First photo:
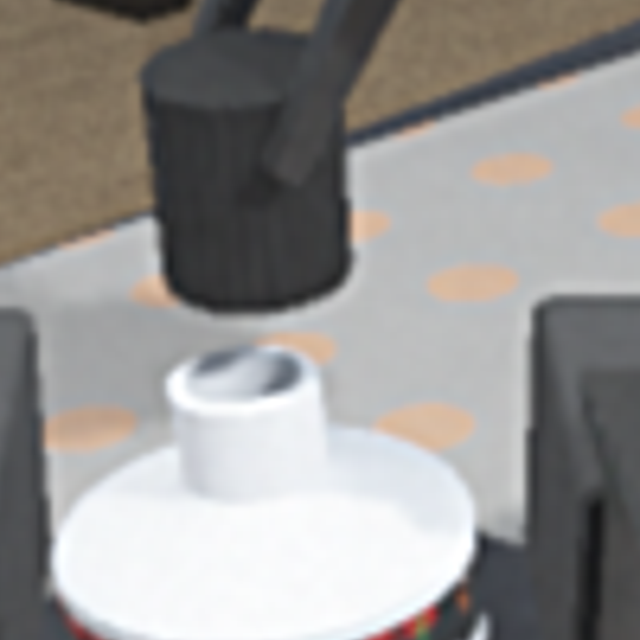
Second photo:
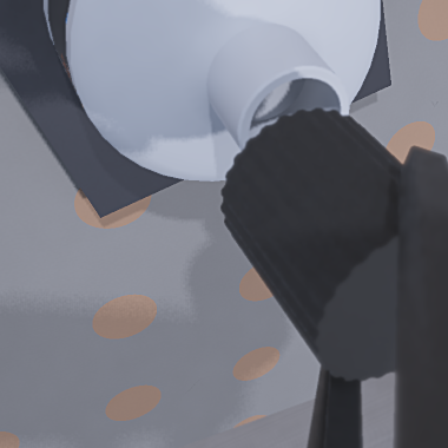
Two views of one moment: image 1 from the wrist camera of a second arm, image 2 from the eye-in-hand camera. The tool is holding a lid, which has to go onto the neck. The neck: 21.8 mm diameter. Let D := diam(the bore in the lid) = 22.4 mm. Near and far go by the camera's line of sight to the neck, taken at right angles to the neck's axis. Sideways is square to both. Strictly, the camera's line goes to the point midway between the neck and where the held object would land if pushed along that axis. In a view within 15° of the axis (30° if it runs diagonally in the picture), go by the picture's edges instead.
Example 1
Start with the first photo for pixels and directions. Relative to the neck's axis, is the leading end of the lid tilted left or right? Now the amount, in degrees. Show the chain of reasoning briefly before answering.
Leading end at (257, 270)
30 mm back along its center line: (240, 76)
If it were straight, that would be at (232, 70)
The difference has a component of 7.4 px right
At about 7.28 px/mm, that's 7.4 / 7.28 = 1.0 mm
Its back end leans asin(1.0 / 30) = 2° that way, so its leading end points left
Final answer: Left, 2°

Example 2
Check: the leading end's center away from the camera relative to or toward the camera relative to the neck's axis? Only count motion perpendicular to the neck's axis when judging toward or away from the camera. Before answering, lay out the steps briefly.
The first photo: leading end at (257, 270), neck at (242, 376)
The second photo: leading end at (301, 185), neck at (296, 122)
Let g be the gap along the axis, d the offset away from the first photo's camera, and s the offset to the right in the first photo
s ≈ 4.2 mm
In the first photo it looks 14.9 mm out along the axis: 0.9 g + 0.43 d = 14.9
In the second photo it looks -5.7 mm across the axis (right is positive): -0.91 d - 0.4 s = -5.7
Solving: g = 14.4 mm, d = 4.4 mm
Final answer: Away

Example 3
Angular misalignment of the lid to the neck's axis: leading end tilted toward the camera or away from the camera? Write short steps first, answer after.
If it were straight, the lid would be seen about 67° from end-on
It's seen about 62° from end-on
Its back end leans 67 - 62 = 5° toward the camera, so its leading end points away from the camera
Final answer: Away
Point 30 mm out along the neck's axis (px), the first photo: (216, 183)
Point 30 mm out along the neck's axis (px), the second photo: (380, 231)
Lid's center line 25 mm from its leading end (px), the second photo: (380, 278)
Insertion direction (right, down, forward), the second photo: [-0.50, -0.68, 0.54]
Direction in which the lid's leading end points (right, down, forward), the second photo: [-0.53, -0.61, 0.59]
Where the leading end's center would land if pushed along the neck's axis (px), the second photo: (265, 136)
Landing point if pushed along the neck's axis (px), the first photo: (269, 360)

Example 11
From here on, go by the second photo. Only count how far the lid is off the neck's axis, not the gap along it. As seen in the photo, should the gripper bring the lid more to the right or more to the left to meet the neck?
It should bring it more to the right.

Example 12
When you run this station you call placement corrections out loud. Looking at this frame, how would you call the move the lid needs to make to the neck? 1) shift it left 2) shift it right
2
